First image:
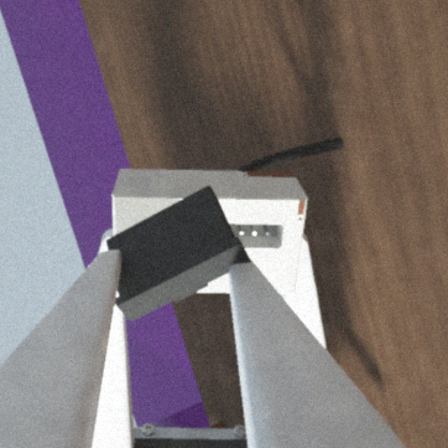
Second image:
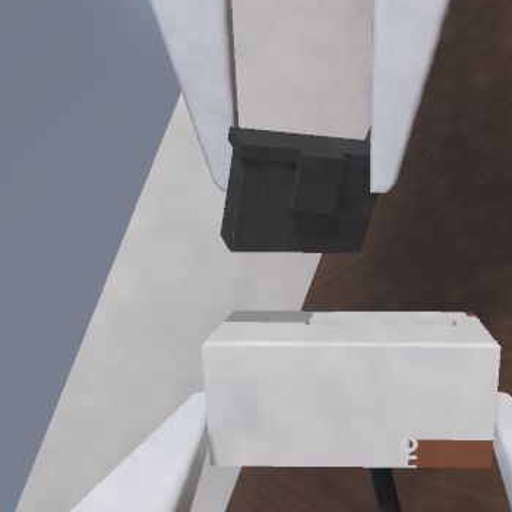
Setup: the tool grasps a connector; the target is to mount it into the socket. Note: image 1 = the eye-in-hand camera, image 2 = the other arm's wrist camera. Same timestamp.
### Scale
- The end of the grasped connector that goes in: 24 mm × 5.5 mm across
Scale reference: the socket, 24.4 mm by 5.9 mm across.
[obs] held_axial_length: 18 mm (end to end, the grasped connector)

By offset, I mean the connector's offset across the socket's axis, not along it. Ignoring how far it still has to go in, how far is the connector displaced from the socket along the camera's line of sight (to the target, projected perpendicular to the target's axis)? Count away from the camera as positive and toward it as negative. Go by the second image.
+9 mm
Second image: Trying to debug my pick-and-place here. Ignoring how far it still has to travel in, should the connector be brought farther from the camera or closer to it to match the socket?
Closer
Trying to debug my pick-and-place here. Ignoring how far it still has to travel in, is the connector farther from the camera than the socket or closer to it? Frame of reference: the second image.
Farther
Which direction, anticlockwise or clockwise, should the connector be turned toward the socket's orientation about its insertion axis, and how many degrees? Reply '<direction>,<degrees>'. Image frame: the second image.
clockwise,29
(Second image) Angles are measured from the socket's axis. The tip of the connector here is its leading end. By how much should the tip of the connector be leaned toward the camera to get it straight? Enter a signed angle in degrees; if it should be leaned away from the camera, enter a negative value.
22°
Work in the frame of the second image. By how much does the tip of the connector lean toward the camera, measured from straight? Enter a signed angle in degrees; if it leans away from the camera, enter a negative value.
-22°
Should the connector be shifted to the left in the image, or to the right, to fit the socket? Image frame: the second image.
It should be shifted to the right.
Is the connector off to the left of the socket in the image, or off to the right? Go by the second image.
It's off to the left.
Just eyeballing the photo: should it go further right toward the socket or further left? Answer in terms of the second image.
It should go further right.
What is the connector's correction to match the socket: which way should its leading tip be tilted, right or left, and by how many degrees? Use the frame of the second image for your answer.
Right, 14 degrees
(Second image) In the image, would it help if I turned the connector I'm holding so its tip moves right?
Yes
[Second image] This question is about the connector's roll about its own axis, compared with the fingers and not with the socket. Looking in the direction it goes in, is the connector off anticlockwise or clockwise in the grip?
anticlockwise
